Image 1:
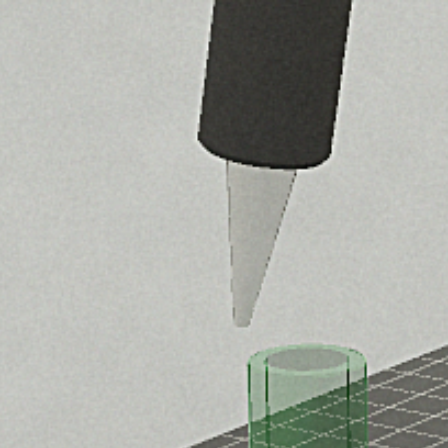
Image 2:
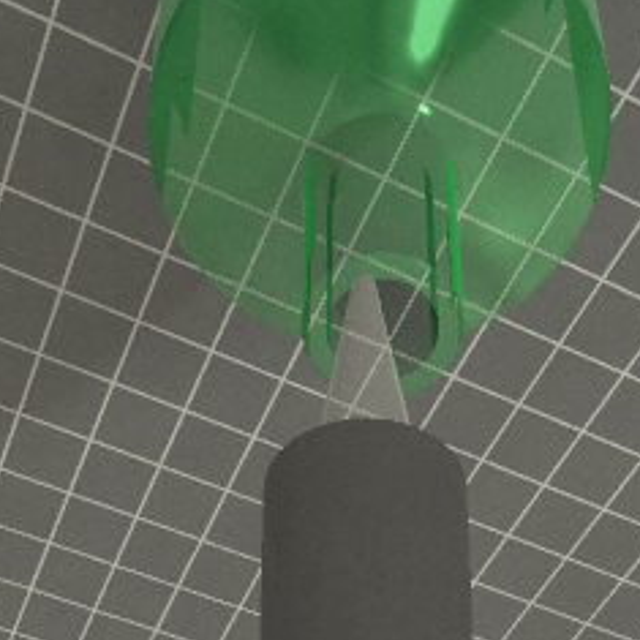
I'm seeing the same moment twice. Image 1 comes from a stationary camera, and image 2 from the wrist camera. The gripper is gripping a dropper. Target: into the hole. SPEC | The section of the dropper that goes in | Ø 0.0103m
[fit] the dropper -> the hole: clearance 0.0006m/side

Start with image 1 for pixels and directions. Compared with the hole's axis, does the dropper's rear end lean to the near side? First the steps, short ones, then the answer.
If it were straight, the dropper would be seen about 75° from end-on
It's seen about 73° from end-on
Its rear end leans 75 - 73 = 2° to the near side, so its tip points to the far side
=> yes
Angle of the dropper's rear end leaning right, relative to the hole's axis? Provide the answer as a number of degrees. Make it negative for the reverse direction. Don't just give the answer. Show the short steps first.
Tip at (240, 325)
30 mm back along its center line: (268, 111)
If it were straight, that would be at (234, 107)
The difference has a component of 34.5 px right
At about 7.49 px/mm, that's 34.5 / 7.49 = 4.6 mm
Its rear end leans asin(4.6 / 30) = 9° that way, so its tip points left
=> +9
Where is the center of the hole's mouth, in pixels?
(306, 359)
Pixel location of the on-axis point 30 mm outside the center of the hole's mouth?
(301, 143)
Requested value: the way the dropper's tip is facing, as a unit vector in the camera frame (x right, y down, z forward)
[-0.13, 0.92, 0.37]
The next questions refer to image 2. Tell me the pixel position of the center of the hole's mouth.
(382, 330)
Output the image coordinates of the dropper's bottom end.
(363, 282)
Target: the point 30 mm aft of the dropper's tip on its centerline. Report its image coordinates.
(365, 535)
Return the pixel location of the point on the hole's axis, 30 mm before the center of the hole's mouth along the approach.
(386, 534)
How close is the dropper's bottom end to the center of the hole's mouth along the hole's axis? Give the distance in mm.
5.1 mm
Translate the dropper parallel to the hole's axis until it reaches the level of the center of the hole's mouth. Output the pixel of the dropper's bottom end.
(363, 250)
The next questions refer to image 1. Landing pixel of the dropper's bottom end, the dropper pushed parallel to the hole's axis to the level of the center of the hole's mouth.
(242, 360)
